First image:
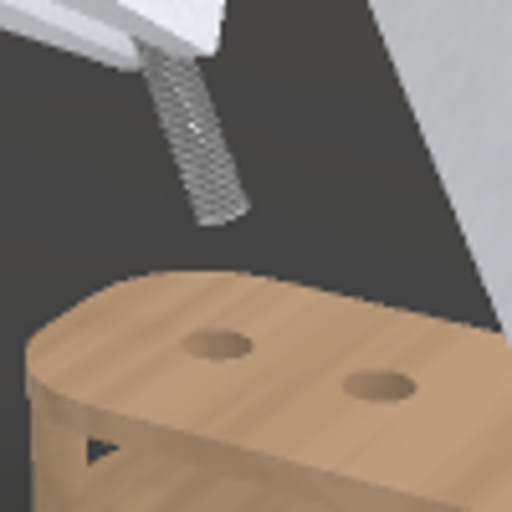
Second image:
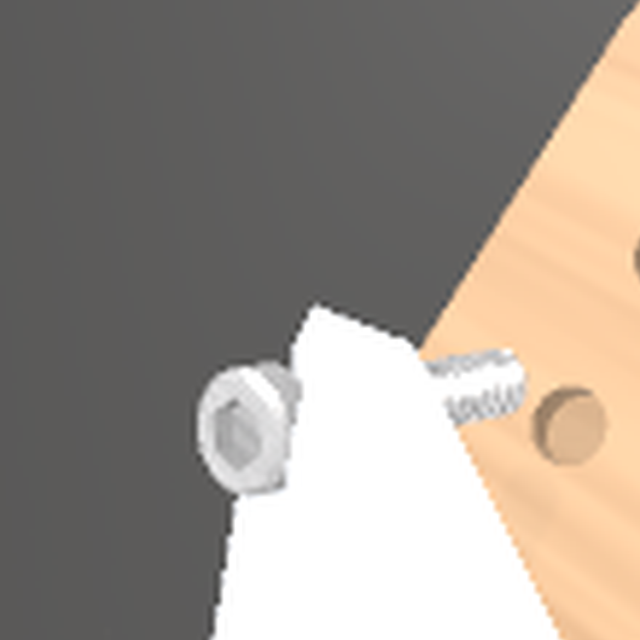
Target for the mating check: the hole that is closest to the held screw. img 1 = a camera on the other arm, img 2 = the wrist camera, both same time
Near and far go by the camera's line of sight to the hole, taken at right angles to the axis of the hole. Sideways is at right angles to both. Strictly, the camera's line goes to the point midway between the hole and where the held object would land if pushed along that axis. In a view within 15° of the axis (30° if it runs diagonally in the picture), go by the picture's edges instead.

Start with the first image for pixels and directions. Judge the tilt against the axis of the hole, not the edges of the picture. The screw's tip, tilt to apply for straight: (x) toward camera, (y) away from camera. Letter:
y
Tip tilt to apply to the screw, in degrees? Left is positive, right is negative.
+20°
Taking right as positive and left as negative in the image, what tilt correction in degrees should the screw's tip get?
-20°
